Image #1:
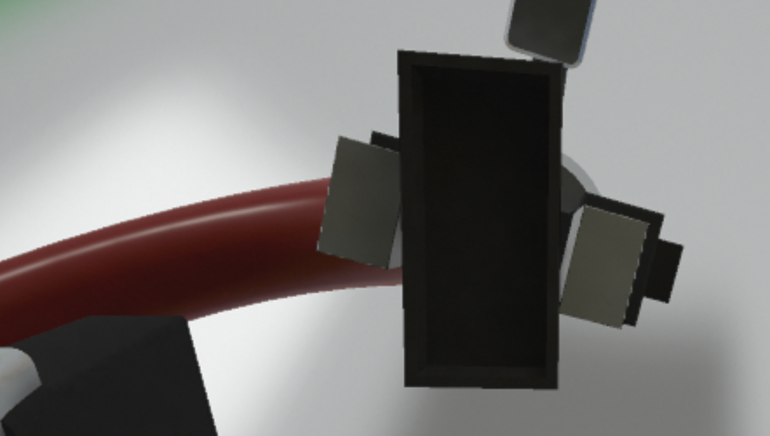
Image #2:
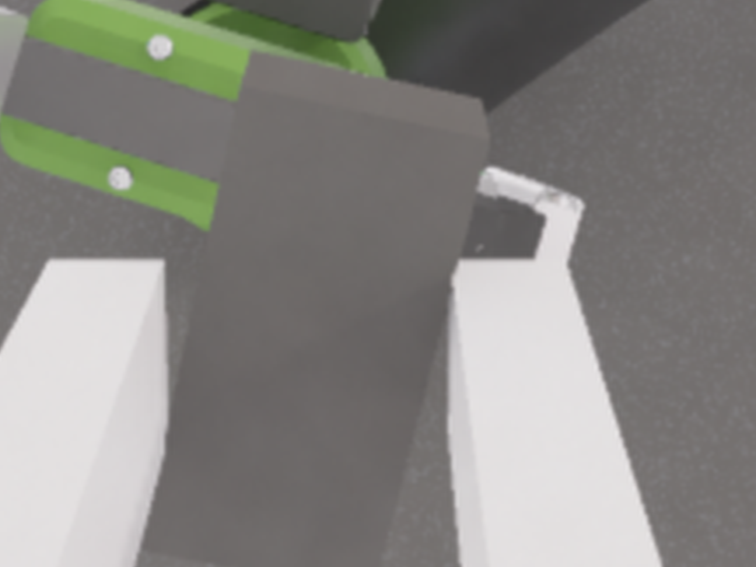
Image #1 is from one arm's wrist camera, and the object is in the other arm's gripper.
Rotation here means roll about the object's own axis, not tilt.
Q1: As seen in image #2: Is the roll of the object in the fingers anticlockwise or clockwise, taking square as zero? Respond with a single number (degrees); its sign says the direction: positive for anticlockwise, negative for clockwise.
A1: -13

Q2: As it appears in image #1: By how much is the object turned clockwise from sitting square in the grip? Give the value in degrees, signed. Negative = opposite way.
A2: -13

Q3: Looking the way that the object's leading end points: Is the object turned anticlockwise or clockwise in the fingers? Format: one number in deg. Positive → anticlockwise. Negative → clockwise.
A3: -13

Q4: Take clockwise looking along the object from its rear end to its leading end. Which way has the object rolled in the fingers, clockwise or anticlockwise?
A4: clockwise

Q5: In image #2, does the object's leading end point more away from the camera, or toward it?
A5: away
